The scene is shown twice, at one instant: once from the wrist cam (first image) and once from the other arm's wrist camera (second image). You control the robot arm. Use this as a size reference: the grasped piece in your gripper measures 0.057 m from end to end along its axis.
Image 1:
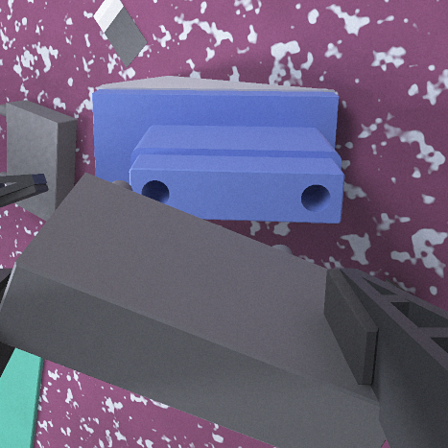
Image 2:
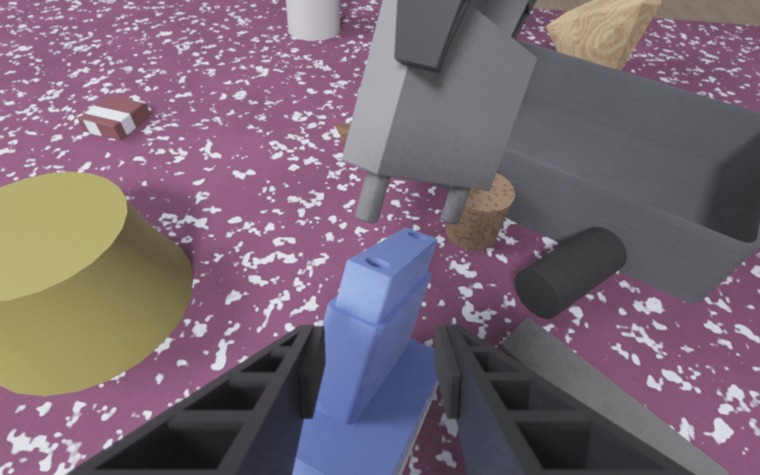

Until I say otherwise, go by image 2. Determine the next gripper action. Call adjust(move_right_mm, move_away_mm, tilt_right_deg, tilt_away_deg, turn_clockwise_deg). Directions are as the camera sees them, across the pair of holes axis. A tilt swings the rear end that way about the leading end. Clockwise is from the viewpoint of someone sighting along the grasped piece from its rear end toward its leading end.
adjust(-1.3, 8.9, 0, -2, -22)
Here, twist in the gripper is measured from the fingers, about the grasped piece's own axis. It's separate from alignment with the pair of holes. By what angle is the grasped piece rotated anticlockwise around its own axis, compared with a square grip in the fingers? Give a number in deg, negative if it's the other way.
-22
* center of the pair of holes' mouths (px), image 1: (234, 196)
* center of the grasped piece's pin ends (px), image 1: (200, 223)
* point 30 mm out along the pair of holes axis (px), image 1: (236, 243)
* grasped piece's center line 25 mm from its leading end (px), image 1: (198, 271)
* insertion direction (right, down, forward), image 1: [0.09, -0.26, 0.96]
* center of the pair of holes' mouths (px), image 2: (400, 247)
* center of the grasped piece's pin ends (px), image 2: (412, 221)
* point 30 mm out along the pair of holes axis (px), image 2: (427, 159)
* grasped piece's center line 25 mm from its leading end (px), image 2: (438, 139)
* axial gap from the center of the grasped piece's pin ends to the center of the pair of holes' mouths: 12 mm
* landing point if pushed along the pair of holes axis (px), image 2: (401, 257)
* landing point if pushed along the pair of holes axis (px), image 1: (202, 206)
